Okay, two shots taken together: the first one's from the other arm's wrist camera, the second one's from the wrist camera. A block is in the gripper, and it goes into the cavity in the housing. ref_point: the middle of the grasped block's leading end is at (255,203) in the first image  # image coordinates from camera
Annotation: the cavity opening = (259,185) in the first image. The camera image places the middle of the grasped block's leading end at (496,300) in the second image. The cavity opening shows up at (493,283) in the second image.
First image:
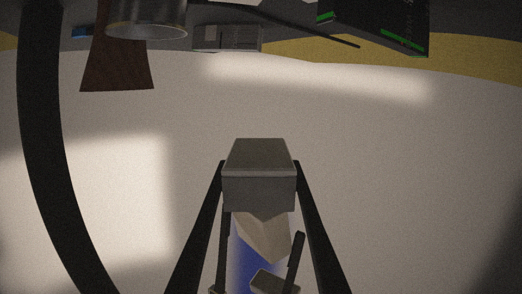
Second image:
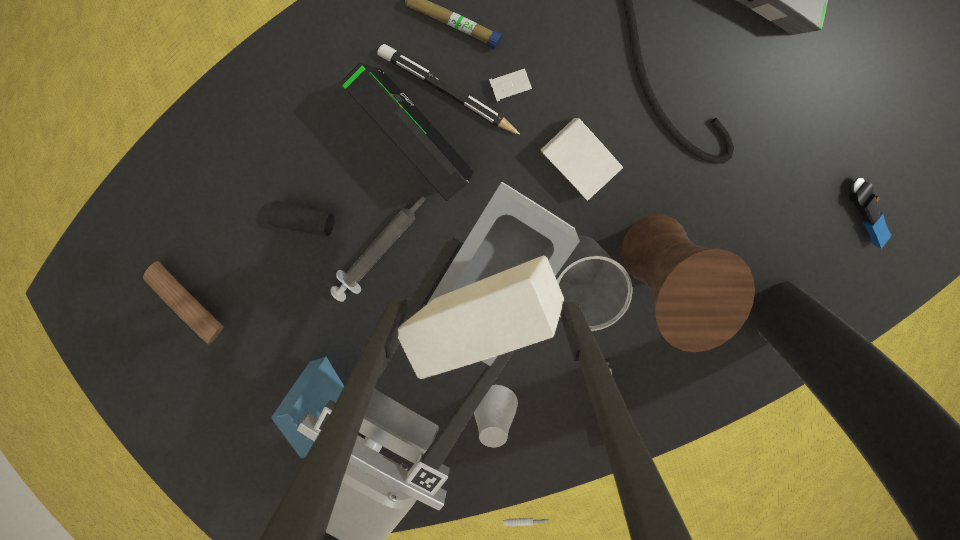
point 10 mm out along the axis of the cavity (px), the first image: (259,199)
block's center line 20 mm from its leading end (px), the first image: (260,227)
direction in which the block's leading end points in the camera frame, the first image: [-0.16, -0.95, -0.26]
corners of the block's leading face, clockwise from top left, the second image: (432,298), (545,254), (565,301), (452,341)
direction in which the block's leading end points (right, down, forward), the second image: [0.26, -0.22, 0.94]
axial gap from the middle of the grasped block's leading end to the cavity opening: 13 mm
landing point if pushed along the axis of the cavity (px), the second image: (499,288)
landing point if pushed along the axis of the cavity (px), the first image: (255,186)
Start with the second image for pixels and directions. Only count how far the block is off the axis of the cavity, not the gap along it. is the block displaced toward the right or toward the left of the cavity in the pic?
toward the right
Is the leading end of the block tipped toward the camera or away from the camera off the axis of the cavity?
away
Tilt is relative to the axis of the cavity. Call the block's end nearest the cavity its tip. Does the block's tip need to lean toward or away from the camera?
It needs to lean toward the camera.
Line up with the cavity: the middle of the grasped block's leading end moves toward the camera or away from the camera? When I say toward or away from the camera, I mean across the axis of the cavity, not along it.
toward
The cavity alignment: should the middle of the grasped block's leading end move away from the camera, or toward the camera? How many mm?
1 mm toward
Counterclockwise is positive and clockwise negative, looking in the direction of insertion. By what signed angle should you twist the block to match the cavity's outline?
+33°
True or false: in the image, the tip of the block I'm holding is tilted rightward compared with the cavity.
True
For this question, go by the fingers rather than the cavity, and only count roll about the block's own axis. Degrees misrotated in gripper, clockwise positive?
-25°
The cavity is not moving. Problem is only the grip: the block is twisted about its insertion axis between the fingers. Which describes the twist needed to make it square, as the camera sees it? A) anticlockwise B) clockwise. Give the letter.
B
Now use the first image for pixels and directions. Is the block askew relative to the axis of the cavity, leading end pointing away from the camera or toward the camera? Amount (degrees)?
0°
